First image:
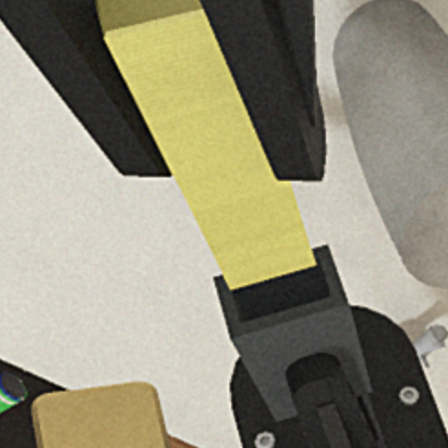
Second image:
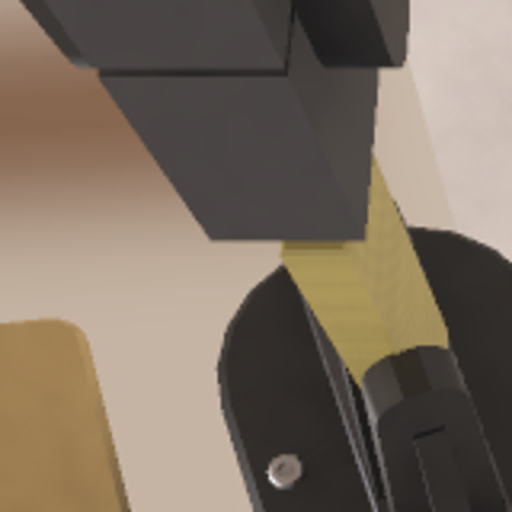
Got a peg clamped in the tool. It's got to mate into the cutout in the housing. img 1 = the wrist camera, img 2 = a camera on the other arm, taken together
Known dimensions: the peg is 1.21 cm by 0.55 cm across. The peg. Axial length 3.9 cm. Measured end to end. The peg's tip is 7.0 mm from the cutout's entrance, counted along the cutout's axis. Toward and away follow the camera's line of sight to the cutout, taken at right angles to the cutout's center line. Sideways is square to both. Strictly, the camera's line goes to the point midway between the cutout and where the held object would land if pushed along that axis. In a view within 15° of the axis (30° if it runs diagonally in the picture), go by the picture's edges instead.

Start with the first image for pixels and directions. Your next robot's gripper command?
It's lined up and straight, so slide it straight in.

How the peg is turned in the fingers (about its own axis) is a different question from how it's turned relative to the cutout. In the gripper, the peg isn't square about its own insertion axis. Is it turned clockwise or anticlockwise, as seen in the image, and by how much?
anticlockwise, 21°

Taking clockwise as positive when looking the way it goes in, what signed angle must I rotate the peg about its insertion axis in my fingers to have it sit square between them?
21°
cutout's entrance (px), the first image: [280, 290]
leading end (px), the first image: [269, 263]
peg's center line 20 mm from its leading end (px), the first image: [226, 156]
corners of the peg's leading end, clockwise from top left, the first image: [222, 259], [306, 235], [316, 266], [231, 291]
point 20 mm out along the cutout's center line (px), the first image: [243, 196]
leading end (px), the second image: [319, 185]
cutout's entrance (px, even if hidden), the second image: [298, 134]
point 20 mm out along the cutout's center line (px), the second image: [363, 265]
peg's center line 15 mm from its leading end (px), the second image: [365, 276]
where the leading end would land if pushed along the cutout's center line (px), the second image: [293, 134]
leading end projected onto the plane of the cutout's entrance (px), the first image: [281, 292]

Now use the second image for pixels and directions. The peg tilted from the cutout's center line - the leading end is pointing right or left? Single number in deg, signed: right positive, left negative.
0
